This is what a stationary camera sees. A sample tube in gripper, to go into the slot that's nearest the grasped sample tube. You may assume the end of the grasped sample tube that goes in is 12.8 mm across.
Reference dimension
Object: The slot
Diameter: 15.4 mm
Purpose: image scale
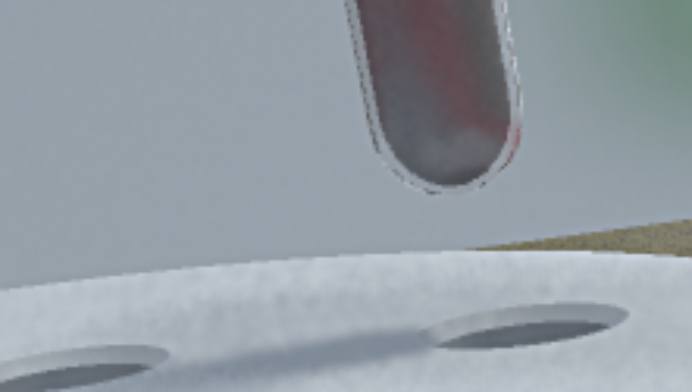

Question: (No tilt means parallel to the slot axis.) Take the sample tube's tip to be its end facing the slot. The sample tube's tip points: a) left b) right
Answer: b
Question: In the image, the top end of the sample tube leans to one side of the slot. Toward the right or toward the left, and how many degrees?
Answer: Toward the left, 3.2°
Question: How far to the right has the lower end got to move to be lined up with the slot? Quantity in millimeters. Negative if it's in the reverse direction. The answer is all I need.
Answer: 3.8
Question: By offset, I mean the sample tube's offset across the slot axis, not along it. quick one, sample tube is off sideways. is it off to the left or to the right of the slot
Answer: to the left
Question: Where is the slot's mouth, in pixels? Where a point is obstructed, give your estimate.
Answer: [522, 325]
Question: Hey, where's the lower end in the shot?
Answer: [459, 193]
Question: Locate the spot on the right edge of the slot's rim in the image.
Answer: [613, 314]
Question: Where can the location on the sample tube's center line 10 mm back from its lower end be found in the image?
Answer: [437, 70]
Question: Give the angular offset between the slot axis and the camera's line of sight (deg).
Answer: 79.4°
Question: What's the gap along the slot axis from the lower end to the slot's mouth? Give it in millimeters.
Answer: 11.3 mm
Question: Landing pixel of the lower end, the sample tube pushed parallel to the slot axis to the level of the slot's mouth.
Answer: [477, 327]
